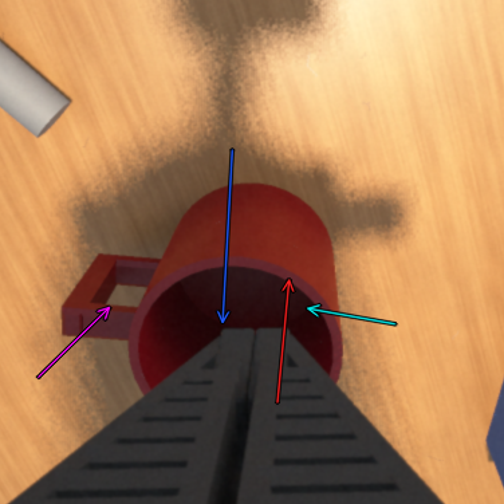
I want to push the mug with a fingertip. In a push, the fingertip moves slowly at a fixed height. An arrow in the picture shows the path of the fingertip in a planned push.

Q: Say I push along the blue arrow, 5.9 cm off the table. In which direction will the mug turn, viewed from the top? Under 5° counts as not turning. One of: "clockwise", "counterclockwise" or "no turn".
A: no turn
